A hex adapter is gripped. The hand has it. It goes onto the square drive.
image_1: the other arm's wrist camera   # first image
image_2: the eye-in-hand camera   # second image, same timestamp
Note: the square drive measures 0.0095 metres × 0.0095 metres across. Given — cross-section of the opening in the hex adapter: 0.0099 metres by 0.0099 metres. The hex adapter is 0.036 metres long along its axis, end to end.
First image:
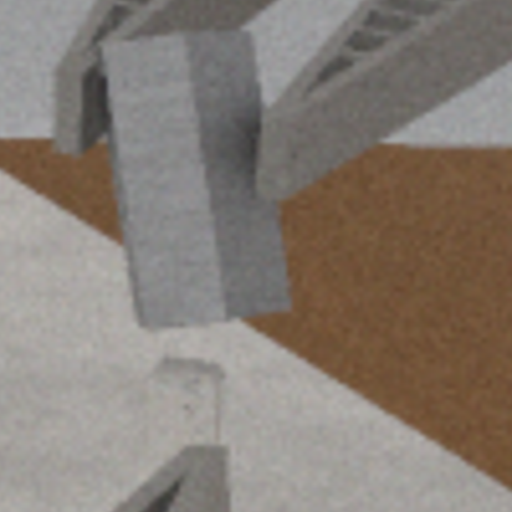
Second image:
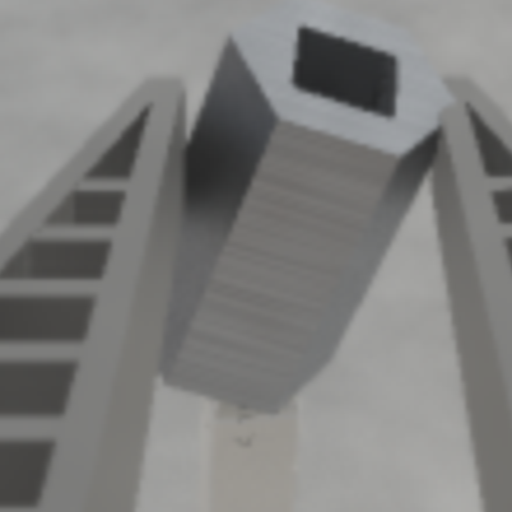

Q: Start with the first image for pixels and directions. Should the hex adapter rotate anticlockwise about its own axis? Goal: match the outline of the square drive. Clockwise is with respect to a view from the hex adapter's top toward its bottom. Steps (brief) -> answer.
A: Across its bottom, its midline runs from [141, 325] to [287, 309]
Matched to the square drive, that would run from [136, 327] to [291, 308]
So it's rolled about 13° clockwise
Final answer: Yes

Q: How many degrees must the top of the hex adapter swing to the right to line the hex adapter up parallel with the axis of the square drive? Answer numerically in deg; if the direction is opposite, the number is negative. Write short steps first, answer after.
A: Bottom at [213, 317]
30 mm back along its center line: [179, 90]
If it were straight, that would be at [230, 92]
The difference has a component of 51.9 px to the left
At about 7.8 px/mm, that's 51.9 / 7.8 = 6.7 mm
Its top leans asin(6.7 / 30) = 13° that way, so its bottom points to the right
Final answer: 13

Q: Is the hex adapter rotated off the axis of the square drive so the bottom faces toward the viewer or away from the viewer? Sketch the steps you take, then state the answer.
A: If it were straight, the hex adapter would be seen about 74° from end-on
It's seen about 86° from end-on
Its top leans 86 - 74 = 12° away from the viewer, so its bottom points toward the viewer
Final answer: Toward
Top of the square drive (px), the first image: [188, 365]
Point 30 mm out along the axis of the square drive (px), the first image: [203, 143]
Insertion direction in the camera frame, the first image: [-0.13, 0.93, 0.35]
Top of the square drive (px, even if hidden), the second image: [252, 374]
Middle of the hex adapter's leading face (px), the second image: [229, 333]
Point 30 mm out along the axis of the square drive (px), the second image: [264, 139]
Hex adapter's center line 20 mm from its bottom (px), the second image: [289, 198]
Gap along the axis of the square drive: 6.7 mm
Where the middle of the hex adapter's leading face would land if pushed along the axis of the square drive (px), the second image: [226, 382]
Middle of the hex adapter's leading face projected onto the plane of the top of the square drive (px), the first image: [210, 365]

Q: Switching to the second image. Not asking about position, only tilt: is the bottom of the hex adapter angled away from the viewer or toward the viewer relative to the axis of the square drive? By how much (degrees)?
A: Away, 7°

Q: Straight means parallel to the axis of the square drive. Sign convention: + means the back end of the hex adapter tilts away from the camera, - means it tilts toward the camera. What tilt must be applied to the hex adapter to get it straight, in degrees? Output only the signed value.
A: +7
